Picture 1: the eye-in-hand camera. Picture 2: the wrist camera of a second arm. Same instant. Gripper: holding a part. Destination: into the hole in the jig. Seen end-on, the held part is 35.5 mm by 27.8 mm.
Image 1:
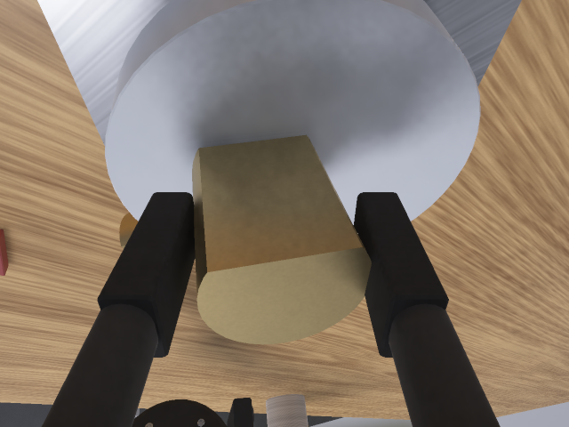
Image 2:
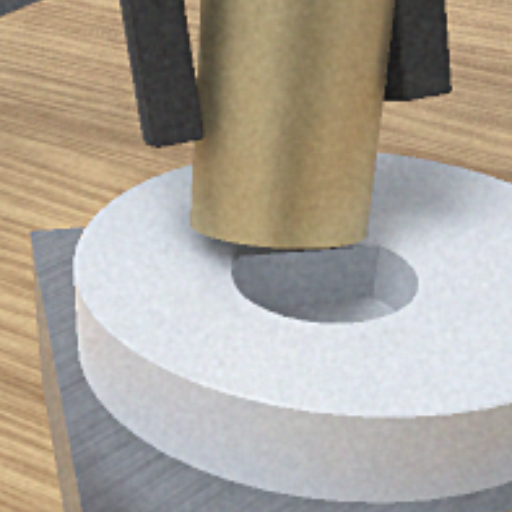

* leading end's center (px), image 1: [256, 172]
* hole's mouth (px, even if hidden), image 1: [274, 194]
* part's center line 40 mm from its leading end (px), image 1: [284, 281]
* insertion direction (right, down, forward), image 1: [-0.11, -0.80, 0.60]
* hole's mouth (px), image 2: [324, 275]
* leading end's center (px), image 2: [278, 227]
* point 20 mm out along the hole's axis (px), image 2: [335, 176]
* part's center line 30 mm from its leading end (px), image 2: [291, 66]
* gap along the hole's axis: 3.5 mm
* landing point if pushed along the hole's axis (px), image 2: [276, 243]
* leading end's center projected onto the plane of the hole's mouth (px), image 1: [255, 163]
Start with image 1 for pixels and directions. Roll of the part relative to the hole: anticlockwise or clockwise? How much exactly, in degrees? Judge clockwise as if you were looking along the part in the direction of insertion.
anticlockwise, 1 degree
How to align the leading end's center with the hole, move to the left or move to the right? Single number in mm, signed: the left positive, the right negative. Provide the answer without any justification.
-4.7
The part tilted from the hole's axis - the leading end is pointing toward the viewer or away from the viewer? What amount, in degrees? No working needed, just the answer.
away, 13 degrees
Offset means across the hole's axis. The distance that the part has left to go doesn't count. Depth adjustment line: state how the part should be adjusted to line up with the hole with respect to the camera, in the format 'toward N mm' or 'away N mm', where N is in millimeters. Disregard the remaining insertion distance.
away 14.9 mm
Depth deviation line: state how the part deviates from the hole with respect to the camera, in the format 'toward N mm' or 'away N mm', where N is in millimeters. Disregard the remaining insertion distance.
toward 14.9 mm
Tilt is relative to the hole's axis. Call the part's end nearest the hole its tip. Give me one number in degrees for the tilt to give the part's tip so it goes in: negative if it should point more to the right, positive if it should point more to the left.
-5°
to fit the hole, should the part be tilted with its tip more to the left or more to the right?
right
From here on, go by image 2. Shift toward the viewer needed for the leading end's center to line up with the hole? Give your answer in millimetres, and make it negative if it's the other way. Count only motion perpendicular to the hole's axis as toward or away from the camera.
12.1
